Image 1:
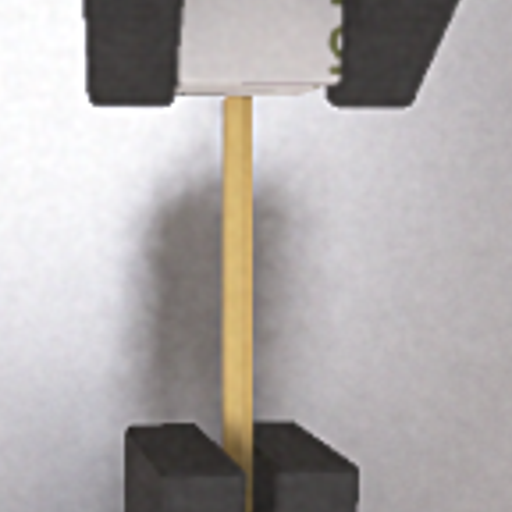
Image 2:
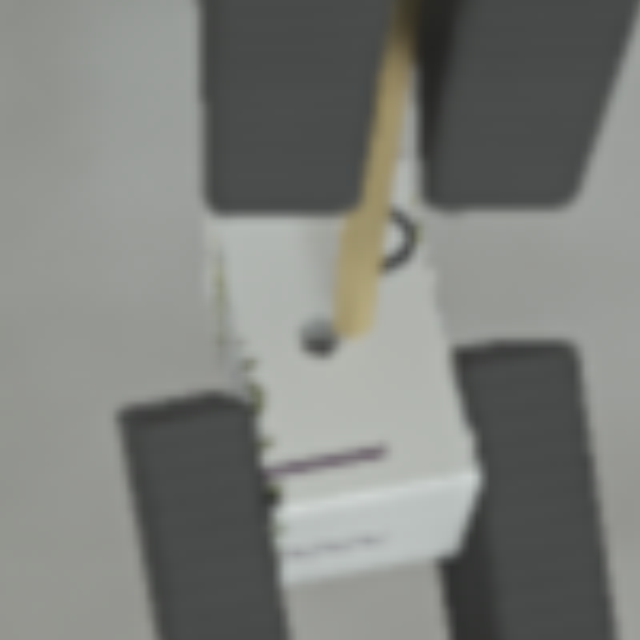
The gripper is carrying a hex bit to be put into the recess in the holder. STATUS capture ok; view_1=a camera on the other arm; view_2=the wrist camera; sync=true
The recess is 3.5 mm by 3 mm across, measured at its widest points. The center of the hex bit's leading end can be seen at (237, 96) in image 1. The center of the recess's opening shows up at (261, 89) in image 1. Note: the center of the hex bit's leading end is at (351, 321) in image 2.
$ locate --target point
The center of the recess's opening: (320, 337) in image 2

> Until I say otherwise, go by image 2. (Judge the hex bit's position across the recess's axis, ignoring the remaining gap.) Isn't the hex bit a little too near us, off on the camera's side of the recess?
No
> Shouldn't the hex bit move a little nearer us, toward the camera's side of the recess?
Yes
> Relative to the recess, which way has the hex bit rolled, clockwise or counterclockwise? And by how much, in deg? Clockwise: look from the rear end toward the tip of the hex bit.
Hard to tell from this view: probably between 40° clockwise and 4° clockwise. I'd look again from closer, or from another side.
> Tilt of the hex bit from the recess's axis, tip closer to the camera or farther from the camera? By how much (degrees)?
Farther, 1°
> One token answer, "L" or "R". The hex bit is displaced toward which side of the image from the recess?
R
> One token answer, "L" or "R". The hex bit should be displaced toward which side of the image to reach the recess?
L
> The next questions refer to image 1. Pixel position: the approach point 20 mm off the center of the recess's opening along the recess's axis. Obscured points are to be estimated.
(257, 286)
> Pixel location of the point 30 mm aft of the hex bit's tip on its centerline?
(237, 386)
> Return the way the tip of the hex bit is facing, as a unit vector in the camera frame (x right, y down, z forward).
[-0.02, -0.98, -0.19]
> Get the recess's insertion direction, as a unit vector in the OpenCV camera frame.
[0.00, -0.98, -0.21]
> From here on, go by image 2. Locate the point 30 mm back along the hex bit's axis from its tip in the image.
(378, 111)
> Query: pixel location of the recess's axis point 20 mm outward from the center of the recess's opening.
(337, 203)
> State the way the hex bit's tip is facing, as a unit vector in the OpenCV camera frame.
[0.02, 0.22, 0.97]
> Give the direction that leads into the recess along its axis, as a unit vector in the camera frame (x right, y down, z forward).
[0.01, 0.24, 0.97]
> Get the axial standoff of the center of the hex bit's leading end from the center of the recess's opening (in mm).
1 mm
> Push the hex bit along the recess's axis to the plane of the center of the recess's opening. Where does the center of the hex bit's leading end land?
(351, 325)
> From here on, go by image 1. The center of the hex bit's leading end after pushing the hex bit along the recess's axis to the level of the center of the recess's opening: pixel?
(238, 90)
